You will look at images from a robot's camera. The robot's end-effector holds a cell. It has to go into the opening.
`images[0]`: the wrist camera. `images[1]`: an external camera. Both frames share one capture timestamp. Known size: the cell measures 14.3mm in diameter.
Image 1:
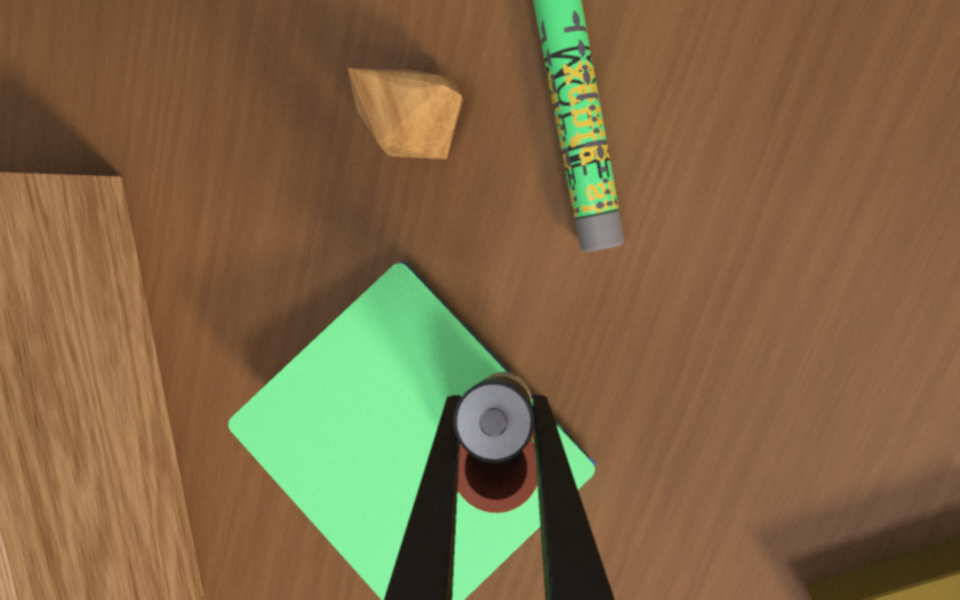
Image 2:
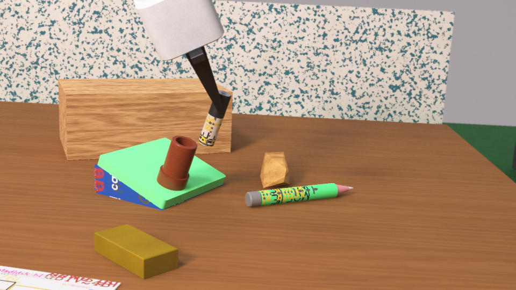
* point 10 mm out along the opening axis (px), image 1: x=495, y=476
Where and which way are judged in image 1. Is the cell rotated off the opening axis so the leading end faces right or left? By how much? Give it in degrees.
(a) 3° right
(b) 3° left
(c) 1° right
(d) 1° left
a
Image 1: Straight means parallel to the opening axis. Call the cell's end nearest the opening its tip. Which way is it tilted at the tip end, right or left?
right
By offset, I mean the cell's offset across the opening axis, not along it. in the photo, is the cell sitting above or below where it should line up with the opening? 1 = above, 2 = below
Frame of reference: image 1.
1
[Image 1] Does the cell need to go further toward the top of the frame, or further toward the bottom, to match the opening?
Further toward the bottom
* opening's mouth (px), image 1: x=495, y=467
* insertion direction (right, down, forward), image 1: [0.03, 0.07, 1.00]
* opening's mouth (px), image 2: x=184, y=141
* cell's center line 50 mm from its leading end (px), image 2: x=223, y=93
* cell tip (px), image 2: x=205, y=143
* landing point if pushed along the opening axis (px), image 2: x=204, y=147
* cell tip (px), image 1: x=503, y=399
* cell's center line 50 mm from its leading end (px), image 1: x=493, y=421
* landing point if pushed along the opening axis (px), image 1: x=503, y=397
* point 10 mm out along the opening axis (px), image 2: x=188, y=132
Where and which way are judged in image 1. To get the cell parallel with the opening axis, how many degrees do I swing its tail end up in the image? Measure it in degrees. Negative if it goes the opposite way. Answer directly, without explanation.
-1
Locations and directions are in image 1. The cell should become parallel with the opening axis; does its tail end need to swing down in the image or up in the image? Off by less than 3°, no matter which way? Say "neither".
neither
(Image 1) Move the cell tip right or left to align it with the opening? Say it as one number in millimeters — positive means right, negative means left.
-2
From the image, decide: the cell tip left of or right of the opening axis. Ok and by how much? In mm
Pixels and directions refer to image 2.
right, 18 mm
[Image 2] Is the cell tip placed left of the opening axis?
no
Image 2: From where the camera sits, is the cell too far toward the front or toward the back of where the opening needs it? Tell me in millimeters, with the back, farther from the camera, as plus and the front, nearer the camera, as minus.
+3 mm
